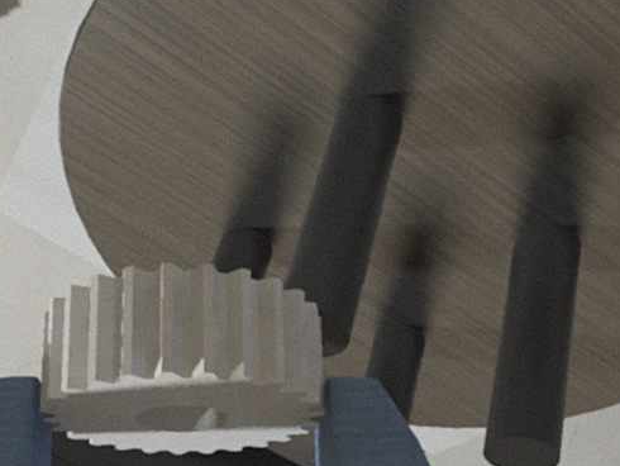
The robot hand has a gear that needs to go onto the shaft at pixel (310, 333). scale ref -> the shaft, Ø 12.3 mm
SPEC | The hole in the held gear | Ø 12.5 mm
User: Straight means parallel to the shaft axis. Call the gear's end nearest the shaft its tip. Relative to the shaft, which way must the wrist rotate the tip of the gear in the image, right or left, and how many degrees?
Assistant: Right, 17 degrees

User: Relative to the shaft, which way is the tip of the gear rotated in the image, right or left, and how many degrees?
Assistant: Left, 17 degrees

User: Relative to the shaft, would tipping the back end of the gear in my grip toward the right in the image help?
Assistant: No

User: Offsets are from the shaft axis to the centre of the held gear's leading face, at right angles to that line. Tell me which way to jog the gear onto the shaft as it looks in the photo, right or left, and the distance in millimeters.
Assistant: Right, 17.9 millimeters

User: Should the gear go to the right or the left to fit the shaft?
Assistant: It should go to the right.

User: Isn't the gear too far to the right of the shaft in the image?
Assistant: No

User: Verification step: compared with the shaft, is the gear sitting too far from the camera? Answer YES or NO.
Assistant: NO

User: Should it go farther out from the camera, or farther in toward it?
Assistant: Farther out from the camera, 10.9 mm.

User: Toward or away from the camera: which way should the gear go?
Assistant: Away from the camera

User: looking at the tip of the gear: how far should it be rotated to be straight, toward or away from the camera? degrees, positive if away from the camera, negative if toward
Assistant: +12°

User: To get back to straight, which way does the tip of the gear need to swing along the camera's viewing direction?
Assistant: Away from the camera
